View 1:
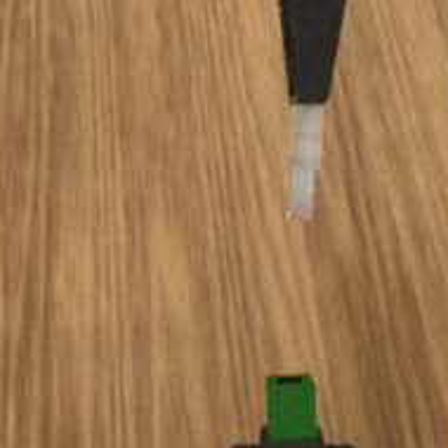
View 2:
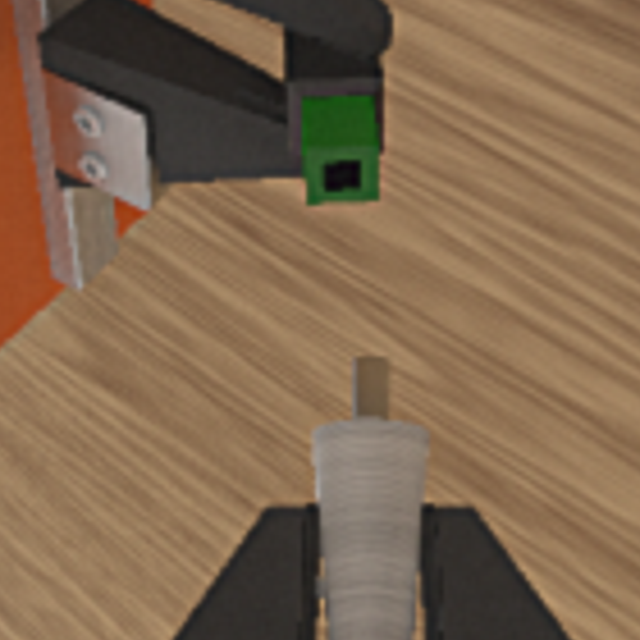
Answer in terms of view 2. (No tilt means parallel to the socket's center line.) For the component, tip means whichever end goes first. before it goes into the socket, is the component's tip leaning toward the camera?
yes
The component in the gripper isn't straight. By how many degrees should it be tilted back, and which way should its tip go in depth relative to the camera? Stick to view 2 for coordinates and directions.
6°, tip away from the camera
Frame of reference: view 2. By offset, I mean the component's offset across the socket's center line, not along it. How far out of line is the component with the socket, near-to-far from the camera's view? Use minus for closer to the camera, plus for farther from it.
+2.7 mm
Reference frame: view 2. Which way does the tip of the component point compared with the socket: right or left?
Right
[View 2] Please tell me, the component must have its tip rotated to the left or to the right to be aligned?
To the left.
